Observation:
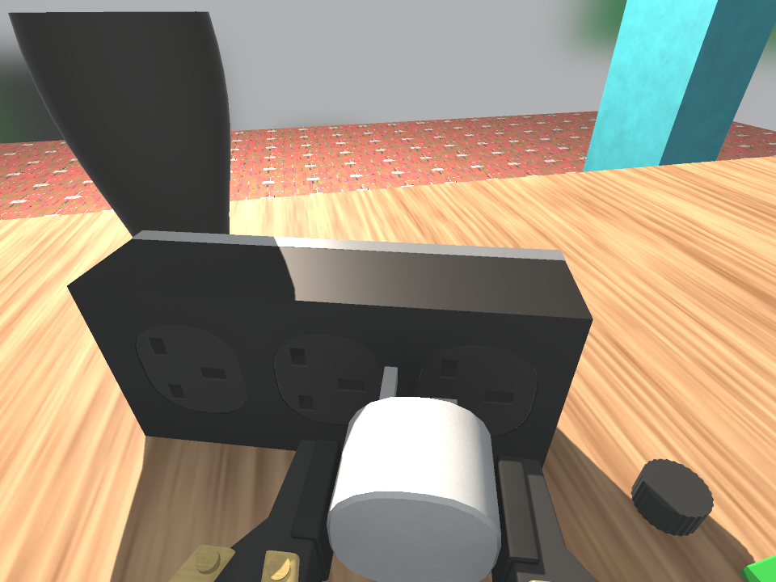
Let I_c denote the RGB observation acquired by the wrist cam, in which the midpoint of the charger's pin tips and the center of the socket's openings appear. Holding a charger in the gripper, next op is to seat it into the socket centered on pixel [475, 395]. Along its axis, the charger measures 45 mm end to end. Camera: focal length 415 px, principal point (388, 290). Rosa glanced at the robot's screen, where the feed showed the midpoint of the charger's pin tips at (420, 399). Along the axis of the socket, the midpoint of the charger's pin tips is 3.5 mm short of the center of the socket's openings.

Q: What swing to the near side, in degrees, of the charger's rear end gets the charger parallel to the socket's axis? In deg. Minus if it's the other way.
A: 0
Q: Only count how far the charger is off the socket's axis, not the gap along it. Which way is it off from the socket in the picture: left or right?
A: Left
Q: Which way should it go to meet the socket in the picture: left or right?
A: Right
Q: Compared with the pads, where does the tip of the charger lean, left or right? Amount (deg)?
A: 1 deg right
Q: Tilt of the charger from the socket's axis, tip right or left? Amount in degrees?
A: 0 deg
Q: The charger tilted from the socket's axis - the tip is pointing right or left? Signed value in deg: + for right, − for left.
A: 0
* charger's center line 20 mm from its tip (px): (417, 453)
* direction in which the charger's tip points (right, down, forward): [0.11, -0.56, 0.82]
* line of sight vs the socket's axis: 48 deg
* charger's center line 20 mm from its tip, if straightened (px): (417, 453)
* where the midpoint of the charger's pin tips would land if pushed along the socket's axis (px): (421, 391)
